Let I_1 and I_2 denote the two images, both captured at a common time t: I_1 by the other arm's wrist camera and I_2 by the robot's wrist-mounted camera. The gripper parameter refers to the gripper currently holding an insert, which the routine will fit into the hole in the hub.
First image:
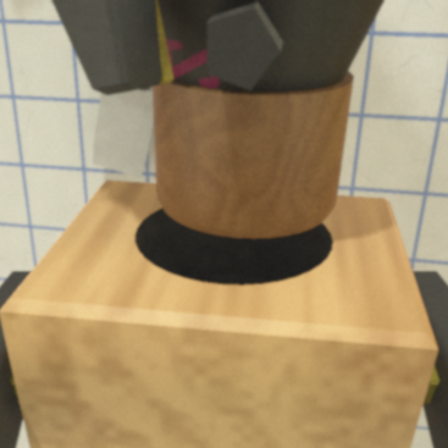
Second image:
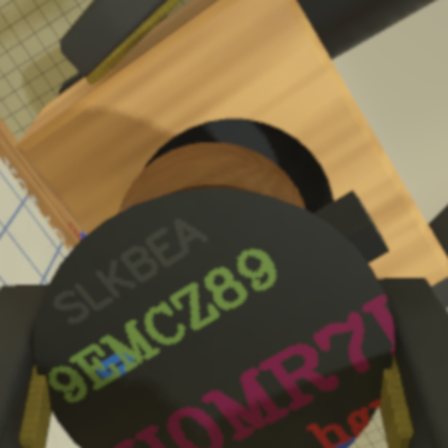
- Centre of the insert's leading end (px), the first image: [246, 200]
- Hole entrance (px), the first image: [233, 234]
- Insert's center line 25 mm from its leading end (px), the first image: [253, 41]
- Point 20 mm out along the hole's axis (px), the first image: [238, 115]
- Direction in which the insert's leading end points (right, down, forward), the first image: [-0.03, 0.85, 0.53]
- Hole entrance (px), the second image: [232, 220]
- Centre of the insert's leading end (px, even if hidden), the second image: [212, 233]
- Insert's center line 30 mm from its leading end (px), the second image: [213, 323]
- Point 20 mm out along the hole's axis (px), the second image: [236, 271]
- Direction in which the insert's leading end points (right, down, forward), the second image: [0.00, -0.46, 0.89]
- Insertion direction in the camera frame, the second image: [0.00, -0.46, 0.89]
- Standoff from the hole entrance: 5.1 mm
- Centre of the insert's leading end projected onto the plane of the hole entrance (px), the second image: [212, 221]
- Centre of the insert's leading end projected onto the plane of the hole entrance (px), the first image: [244, 227]
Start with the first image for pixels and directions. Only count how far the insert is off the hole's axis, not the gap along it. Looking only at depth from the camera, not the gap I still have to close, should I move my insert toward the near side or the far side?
Toward the near side.
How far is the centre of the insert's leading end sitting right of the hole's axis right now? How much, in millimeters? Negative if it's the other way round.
1.8
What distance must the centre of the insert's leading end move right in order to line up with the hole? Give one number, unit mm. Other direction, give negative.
-1.8
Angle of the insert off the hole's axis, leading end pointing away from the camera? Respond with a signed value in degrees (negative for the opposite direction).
0
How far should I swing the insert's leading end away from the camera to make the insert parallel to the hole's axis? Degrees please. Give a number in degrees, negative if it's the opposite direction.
0
